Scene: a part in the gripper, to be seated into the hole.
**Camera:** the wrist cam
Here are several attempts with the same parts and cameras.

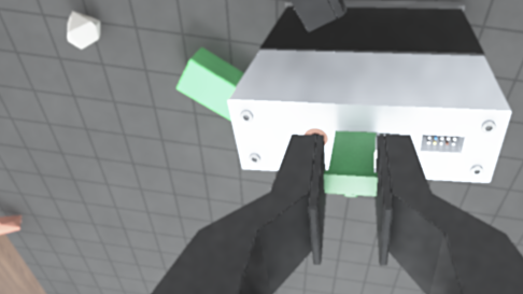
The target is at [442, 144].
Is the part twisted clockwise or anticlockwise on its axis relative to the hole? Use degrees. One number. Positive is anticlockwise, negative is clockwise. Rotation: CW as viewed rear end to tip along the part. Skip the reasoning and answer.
0
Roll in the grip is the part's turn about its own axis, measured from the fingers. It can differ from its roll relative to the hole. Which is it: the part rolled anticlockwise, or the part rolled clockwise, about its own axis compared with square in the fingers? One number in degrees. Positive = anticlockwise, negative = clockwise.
0
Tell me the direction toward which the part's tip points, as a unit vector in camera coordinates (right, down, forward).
[0.10, -0.60, 0.80]
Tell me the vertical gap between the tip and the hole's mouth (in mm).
1 mm

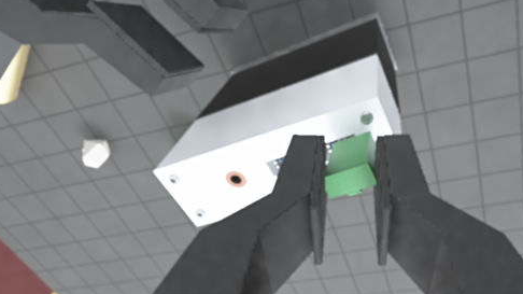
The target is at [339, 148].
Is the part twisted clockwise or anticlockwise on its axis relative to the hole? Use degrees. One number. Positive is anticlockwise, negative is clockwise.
3
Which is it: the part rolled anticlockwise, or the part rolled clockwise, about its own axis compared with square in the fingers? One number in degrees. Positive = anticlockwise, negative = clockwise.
24
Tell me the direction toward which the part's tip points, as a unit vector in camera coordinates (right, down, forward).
[0.13, -0.45, 0.88]
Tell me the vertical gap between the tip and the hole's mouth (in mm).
2 mm

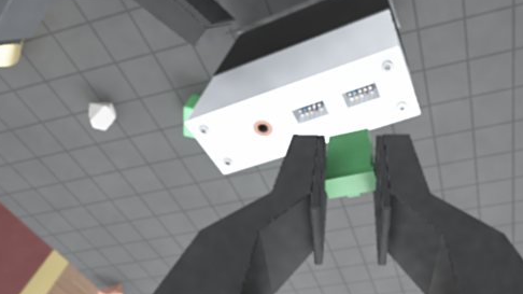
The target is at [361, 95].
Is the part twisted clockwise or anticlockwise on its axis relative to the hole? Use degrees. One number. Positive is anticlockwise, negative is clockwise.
-6
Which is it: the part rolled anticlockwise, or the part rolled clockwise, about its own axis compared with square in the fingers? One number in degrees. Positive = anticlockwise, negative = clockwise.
15
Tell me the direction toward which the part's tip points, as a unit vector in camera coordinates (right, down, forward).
[0.03, -0.59, 0.80]
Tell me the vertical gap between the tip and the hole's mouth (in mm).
23 mm

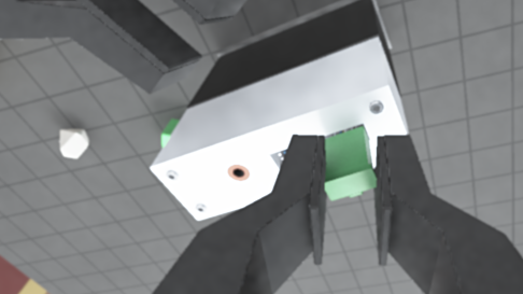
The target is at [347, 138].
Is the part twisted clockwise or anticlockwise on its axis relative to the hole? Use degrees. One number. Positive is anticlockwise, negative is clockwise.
0
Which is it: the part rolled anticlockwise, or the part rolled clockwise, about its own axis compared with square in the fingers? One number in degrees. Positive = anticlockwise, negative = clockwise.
21
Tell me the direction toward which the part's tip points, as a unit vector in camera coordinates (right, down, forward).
[-0.03, -0.58, 0.81]
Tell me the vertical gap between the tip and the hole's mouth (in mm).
1 mm

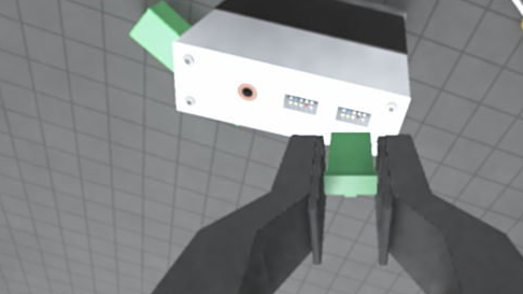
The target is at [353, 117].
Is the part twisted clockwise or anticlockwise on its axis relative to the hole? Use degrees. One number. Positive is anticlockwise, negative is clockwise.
12
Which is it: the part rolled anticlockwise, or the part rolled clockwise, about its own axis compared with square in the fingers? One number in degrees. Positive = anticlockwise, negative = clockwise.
0
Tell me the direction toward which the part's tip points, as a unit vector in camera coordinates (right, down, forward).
[0.03, -0.59, 0.80]
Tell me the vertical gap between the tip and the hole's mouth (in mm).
22 mm

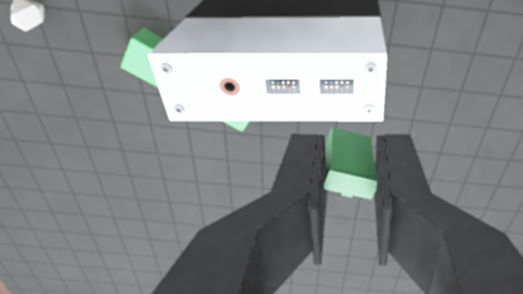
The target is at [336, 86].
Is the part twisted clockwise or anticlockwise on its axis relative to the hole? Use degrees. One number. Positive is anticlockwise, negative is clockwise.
-19
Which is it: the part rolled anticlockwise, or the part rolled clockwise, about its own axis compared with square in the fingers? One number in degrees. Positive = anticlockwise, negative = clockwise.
-19
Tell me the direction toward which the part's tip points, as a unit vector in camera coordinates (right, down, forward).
[-0.02, -0.59, 0.81]
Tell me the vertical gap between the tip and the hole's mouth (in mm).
29 mm

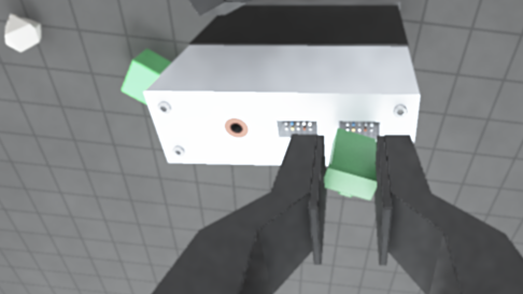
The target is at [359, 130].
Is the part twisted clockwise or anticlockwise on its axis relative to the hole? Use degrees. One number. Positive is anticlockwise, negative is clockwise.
-17
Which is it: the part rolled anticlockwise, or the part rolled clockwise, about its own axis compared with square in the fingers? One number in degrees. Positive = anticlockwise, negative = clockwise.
-17
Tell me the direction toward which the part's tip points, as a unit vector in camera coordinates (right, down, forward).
[0.08, -0.56, 0.83]
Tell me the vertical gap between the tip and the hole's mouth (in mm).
3 mm

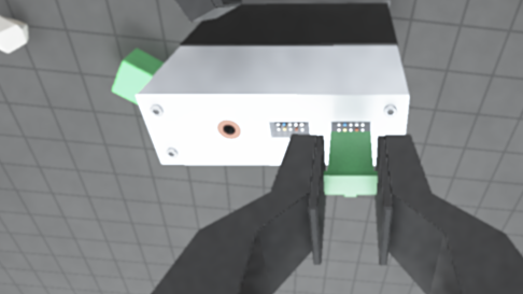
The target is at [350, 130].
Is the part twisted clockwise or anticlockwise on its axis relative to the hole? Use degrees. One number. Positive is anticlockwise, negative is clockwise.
0
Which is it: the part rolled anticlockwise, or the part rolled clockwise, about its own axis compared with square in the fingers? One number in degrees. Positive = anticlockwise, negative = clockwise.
0
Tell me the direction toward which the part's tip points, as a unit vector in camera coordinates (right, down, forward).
[0.03, -0.59, 0.80]
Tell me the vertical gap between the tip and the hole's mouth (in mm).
5 mm
